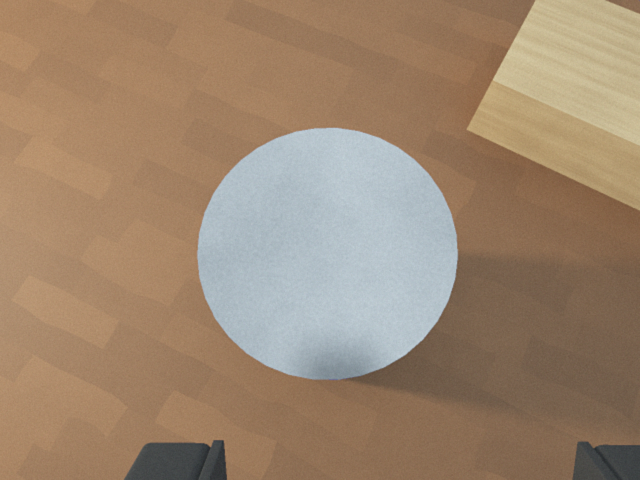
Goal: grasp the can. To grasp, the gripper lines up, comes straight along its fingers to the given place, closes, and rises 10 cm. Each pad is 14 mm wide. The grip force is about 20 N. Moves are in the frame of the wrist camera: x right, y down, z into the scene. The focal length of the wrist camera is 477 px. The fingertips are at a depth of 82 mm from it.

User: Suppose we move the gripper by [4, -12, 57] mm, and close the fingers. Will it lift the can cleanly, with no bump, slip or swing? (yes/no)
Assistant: no
